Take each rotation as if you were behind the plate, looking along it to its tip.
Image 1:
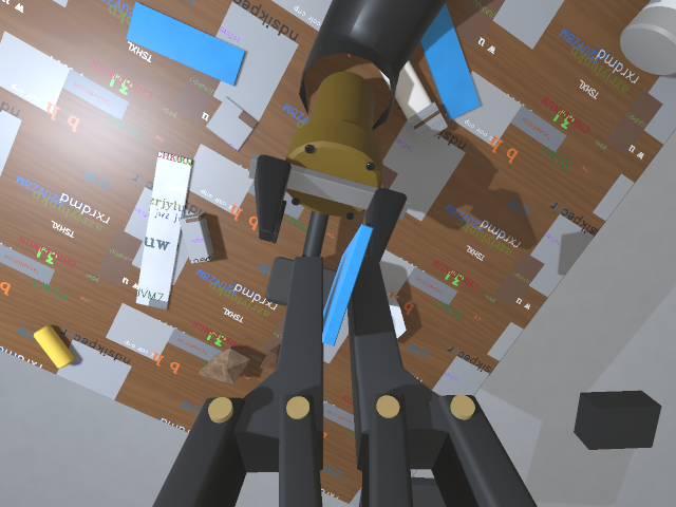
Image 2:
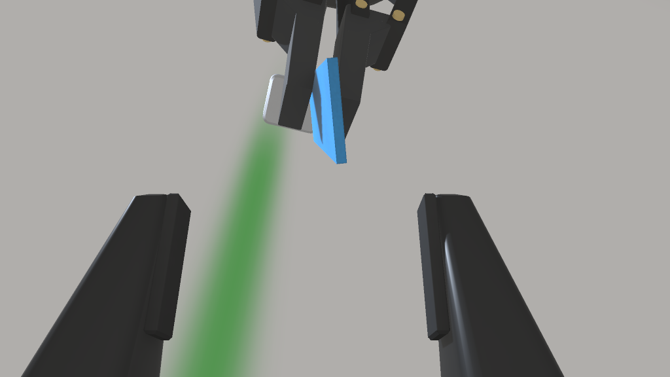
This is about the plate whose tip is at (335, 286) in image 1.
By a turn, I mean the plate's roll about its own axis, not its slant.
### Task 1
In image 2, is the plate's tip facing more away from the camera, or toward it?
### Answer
Toward

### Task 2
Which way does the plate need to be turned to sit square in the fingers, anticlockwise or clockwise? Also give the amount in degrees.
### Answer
Anticlockwise, 19 degrees
